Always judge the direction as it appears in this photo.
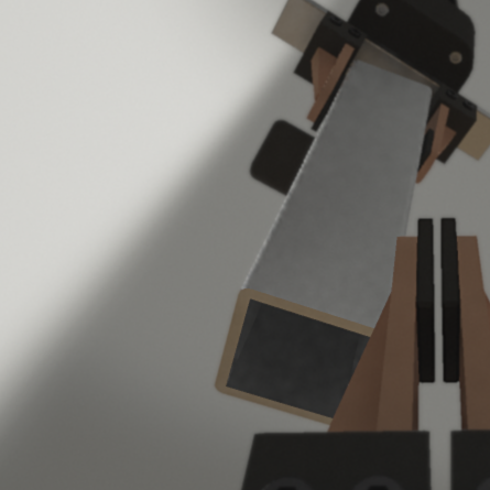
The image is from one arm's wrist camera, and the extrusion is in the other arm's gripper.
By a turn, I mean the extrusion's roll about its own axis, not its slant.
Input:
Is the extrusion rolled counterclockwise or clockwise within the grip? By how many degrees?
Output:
counterclockwise, 12°
